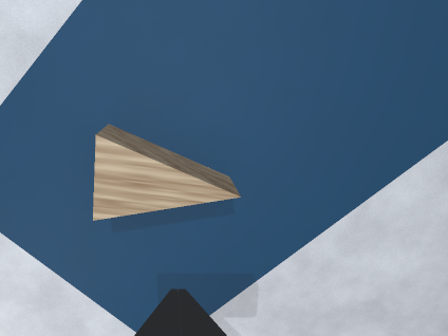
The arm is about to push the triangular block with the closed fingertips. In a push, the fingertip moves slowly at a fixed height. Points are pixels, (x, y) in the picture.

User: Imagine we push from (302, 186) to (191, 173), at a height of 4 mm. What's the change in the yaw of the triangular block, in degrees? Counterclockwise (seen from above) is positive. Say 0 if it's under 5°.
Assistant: 0
